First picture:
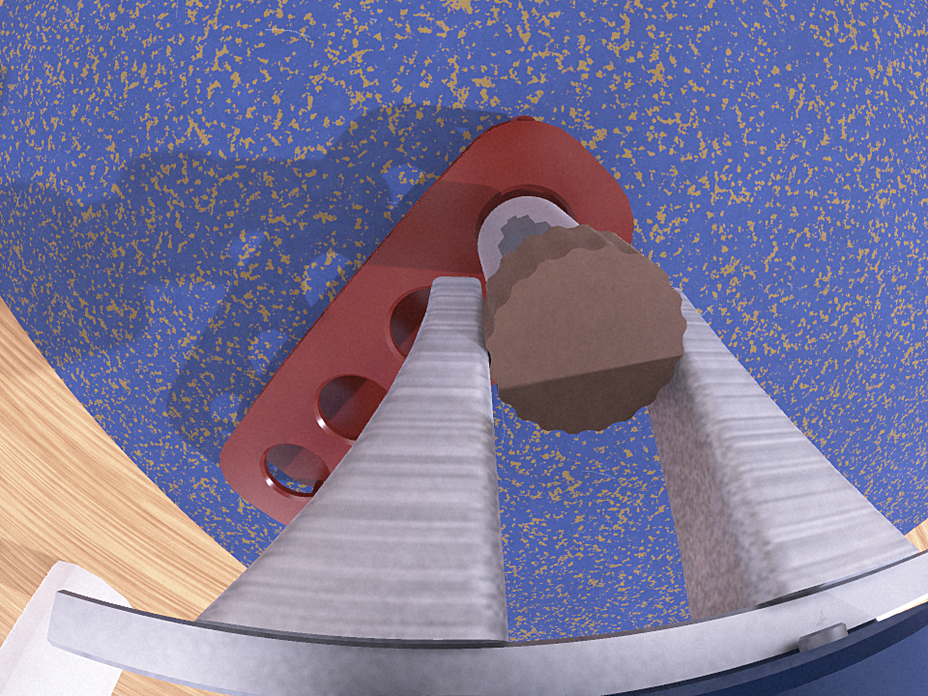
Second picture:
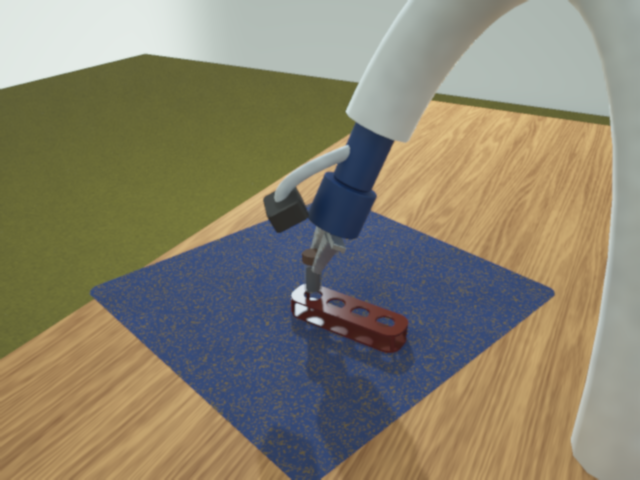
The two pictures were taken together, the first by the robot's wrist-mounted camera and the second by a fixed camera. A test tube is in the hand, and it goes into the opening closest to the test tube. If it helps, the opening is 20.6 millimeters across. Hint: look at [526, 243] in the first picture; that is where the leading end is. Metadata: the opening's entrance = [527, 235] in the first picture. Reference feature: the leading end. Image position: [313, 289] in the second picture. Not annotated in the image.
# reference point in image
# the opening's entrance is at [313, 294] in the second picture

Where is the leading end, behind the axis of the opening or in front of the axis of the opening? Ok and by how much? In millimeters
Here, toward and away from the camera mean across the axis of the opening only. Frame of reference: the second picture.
In front, 0.8 mm
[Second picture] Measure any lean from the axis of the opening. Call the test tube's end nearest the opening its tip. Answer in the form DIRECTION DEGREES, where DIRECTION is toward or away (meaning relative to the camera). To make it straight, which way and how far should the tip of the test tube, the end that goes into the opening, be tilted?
away 5
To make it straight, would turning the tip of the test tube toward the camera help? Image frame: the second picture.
No
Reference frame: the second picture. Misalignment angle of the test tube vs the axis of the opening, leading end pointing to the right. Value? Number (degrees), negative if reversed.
0
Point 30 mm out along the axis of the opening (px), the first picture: [544, 280]
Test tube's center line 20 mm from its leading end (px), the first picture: [546, 274]
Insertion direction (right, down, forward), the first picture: [0.03, -0.44, 0.90]
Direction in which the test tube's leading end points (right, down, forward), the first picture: [-0.05, -0.45, 0.89]
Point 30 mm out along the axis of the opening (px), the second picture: [313, 272]
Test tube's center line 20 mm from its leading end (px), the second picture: [313, 274]
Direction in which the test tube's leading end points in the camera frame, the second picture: [-0.01, 0.92, 0.40]
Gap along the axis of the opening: 6.8 mm
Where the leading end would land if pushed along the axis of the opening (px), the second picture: [313, 294]
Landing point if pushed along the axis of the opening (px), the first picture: [523, 235]
